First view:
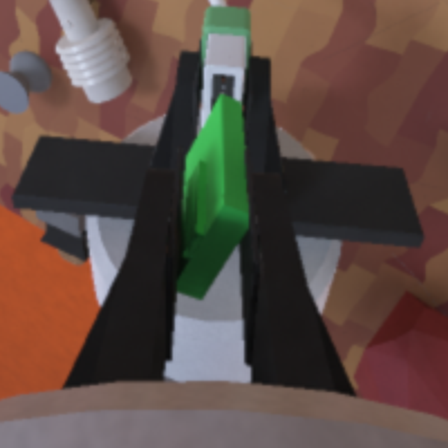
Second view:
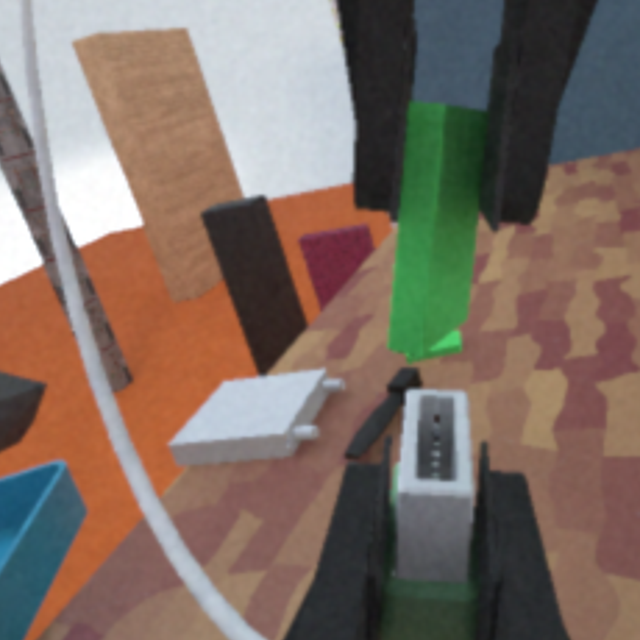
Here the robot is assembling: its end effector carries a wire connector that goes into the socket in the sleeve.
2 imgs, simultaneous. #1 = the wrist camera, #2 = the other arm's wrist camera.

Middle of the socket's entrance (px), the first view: [221, 105]
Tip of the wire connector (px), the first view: [213, 129]
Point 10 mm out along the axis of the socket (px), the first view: [219, 138]
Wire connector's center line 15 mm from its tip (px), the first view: [212, 185]
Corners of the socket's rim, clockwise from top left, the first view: [212, 73], [235, 75], [230, 135], [208, 133]
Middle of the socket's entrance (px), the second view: [436, 433]
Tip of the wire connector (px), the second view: [430, 334]
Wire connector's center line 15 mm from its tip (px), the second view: [441, 219]
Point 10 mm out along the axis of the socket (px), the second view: [440, 363]
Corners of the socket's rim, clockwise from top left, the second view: [419, 394], [455, 396], [458, 481], [414, 479]
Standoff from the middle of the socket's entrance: 11.8 mm
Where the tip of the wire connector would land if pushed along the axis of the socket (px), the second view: [426, 414]
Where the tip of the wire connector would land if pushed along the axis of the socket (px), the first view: [216, 90]
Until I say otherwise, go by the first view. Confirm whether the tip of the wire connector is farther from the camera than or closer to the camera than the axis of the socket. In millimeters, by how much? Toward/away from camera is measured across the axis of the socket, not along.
4.1 mm closer
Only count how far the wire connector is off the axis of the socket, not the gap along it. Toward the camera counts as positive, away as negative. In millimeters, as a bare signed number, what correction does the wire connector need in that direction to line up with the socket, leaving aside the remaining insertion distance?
-4.1
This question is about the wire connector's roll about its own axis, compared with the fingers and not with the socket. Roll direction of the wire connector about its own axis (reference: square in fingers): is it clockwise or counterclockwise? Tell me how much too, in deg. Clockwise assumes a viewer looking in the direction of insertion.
23 degrees clockwise
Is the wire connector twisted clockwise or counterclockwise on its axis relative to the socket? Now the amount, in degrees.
22 degrees clockwise
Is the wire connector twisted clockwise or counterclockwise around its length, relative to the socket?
Clockwise
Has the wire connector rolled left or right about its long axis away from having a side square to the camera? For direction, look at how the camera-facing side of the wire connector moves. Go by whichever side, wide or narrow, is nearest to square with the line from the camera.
Right
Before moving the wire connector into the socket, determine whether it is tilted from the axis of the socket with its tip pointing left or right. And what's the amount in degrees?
3 degrees left
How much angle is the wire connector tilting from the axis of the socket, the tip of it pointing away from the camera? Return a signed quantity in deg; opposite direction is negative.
7
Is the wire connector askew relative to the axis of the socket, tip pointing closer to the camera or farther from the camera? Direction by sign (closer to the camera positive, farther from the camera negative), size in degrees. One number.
-7
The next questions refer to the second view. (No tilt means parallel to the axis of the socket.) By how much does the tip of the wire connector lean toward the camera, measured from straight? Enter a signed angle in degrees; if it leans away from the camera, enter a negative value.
7°
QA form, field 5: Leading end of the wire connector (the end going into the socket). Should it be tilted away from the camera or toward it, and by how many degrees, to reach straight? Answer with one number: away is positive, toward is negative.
7°
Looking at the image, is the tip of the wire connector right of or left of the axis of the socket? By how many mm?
1.5 mm left
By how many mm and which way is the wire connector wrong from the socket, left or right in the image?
1.5 mm left
